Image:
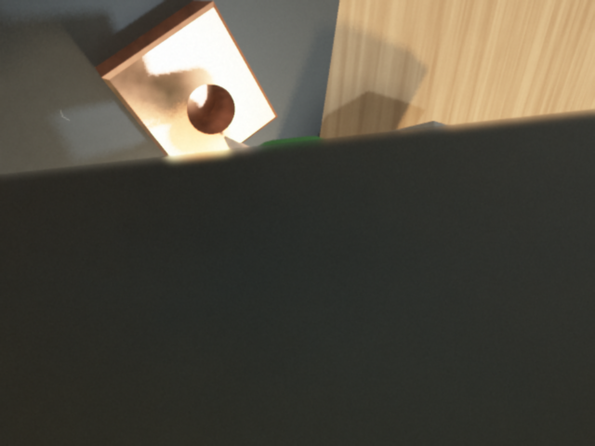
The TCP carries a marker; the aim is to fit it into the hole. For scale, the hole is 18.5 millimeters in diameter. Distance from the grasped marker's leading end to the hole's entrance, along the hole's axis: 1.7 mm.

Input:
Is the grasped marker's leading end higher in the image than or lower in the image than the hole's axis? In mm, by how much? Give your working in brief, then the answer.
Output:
Leading end at (225, 137), hole at (211, 109)
Gap along the axis ≈ 1.7 mm
Pushed straight in, it lands at (223, 136)
Its miss has a component of 27.8 px toward the bottom of the picture
Scale that way ≈ 2.65 px/mm
Offset = 27.8 / 2.65 = 10.5 mm
Answer: 10.5 mm lower
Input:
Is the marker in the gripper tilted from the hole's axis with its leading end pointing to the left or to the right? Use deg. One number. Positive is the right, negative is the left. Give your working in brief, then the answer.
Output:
Leading end at (225, 137)
10 mm back along its center line: (235, 147)
If it were straight, that would be at (234, 144)
The difference has a component of 0.7 px to the right
At about 2.64 px/mm, that's 0.7 / 2.64 = 0.3 mm
Its back end leans asin(0.3 / 10) = 2° that way, so its leading end points to the left
Answer: -2
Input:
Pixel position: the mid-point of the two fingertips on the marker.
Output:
(300, 204)
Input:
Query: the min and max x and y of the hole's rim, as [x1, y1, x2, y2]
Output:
[186, 83, 235, 134]
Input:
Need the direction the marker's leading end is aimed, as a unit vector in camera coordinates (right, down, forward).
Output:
[-0.48, -0.49, 0.72]
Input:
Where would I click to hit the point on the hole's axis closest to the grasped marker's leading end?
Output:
(213, 110)
